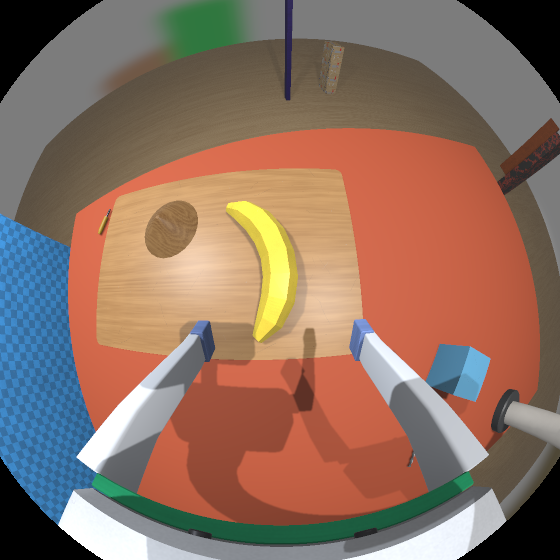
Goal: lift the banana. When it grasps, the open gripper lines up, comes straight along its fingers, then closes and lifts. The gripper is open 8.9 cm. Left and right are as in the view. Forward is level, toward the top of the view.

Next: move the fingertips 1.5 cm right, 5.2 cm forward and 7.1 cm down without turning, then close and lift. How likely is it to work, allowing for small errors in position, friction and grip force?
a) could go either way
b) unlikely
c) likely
c
